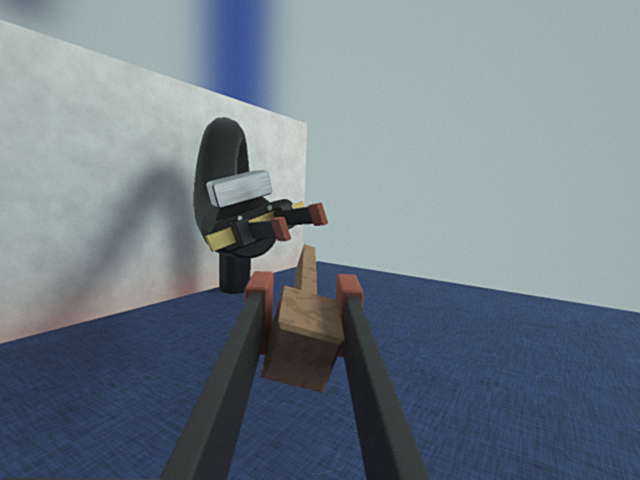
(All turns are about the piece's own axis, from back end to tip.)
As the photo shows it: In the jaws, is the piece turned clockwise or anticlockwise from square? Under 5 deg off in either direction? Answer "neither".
Clockwise
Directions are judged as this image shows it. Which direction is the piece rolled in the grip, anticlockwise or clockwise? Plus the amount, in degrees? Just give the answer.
15 deg clockwise
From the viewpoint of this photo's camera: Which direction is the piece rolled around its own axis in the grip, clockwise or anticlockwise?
Clockwise
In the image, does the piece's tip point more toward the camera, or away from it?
Away
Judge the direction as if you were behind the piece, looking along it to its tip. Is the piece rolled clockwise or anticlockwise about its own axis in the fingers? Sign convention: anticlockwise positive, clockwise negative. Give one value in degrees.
-15
